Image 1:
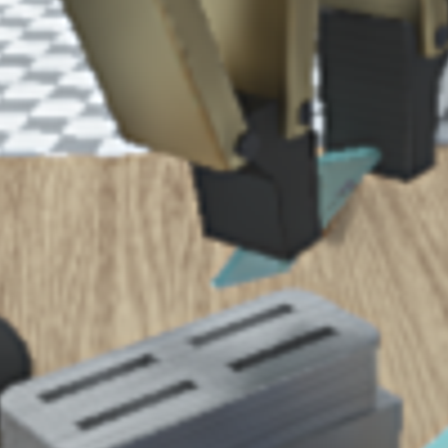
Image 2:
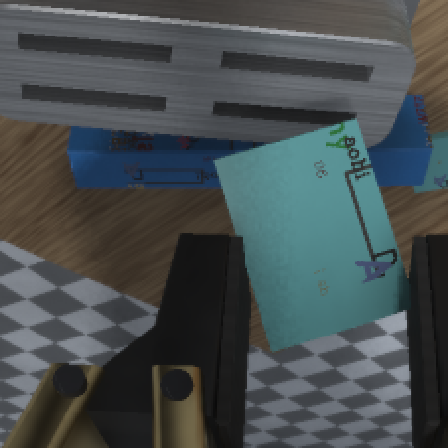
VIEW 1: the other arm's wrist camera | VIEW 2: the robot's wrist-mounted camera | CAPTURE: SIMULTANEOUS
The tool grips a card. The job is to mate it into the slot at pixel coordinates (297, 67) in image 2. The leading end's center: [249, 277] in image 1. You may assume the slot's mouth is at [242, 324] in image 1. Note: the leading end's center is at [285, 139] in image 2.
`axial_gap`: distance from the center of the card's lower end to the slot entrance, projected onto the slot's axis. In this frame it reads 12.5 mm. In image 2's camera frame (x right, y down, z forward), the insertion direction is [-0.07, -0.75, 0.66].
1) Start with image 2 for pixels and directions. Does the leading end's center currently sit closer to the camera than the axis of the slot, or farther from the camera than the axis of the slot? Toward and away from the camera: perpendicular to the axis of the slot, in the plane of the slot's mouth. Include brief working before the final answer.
Image 2: leading end at [285, 139], slot at [297, 67]
Image 1: leading end at [249, 277], slot at [242, 324]
Let g be the gap along the axis, d the offset away from image 2's camera, and s the offset to the right in image 2
s ≈ -2.7 mm
In image 2 it looks 11.6 mm out along the axis: 0.72 g + 0.7 d + 0.01 s = 11.6
In image 1 it looks 8.9 mm out along the axis: 0.88 g - 0.29 d + 0.37 s = 8.9
Solving: g = 12.5 mm, d = 3.8 mm
Answer: farther
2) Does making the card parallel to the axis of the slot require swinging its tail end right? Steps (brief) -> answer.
Leading end at [285, 139]
30 mm back along its center line: [340, 317]
If it were straight, that would be at [294, 303]
The difference has a component of 46.4 px right
At about 6.67 px/mm, that's 46.4 / 6.67 = 7.0 mm
Its tail end leans asin(7.0 / 30) = 13° that way, so its leading end points left
Answer: no
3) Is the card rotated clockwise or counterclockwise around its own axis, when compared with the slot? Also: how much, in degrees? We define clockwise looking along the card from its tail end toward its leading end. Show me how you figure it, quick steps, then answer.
Across its leading end, its midline runs from [214, 160] to [355, 119]
Matched to the slot, that would run from [215, 157] to [352, 122]
So it's rolled about 12° counterclockwise
Answer: counterclockwise, 12°
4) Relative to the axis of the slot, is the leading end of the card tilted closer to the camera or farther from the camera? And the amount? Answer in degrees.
closer, 31°
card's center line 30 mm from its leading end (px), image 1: [340, 162]
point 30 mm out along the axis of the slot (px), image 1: [243, 183]
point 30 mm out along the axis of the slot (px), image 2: [307, 214]
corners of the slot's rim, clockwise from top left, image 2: [223, 51], [374, 66], [368, 82], [220, 67]
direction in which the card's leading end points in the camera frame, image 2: [-0.29, -0.94, 0.16]
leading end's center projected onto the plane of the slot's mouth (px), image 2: [282, 83]
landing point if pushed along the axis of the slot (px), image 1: [249, 335]
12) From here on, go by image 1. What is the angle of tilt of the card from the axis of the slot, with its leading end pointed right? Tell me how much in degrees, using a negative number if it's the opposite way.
-32
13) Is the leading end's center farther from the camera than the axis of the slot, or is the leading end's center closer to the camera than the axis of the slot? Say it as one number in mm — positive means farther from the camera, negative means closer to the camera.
-4.5
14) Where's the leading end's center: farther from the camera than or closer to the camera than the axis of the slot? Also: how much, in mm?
closer, 4.5 mm
